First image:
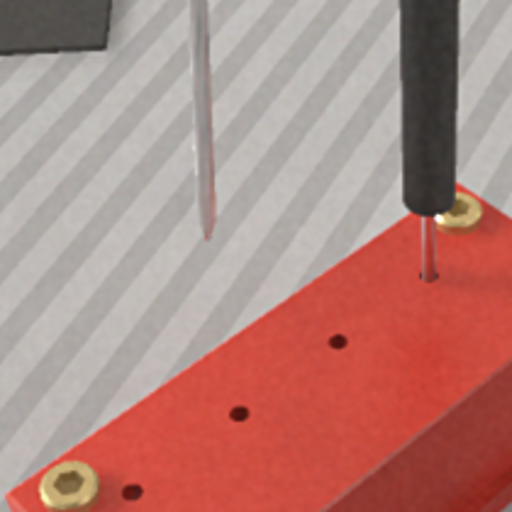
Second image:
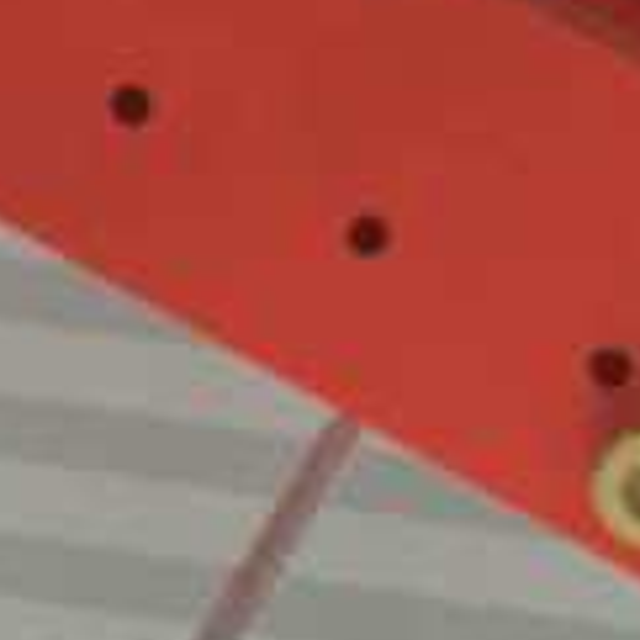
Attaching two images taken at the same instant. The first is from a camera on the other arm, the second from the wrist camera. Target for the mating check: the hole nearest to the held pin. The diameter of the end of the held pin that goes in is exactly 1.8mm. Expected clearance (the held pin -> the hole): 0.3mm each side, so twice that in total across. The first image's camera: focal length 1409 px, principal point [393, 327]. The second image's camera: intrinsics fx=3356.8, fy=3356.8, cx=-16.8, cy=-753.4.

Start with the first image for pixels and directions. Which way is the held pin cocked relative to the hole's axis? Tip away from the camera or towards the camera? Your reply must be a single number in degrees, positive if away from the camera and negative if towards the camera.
-8
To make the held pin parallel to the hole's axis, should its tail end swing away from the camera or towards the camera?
Towards
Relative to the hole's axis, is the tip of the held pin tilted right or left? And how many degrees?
5° left
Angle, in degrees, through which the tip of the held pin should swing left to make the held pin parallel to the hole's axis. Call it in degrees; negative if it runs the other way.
-5
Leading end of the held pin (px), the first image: [208, 241]
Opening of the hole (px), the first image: [239, 413]
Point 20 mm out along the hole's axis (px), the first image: [221, 299]
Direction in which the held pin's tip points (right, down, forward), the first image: [-0.05, 0.77, 0.64]
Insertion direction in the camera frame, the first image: [0.02, 0.66, 0.75]
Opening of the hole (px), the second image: [368, 235]
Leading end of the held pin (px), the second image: [355, 412]
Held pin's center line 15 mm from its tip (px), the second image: [293, 517]
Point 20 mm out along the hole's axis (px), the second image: [359, 347]
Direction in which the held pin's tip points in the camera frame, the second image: [0.30, 0.01, 0.95]
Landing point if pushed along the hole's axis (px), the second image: [368, 243]
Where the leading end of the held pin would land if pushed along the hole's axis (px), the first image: [236, 413]
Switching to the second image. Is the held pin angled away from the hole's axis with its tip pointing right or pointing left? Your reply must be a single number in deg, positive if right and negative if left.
10
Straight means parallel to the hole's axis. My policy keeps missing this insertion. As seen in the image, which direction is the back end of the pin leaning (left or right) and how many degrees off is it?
Left, 10 degrees
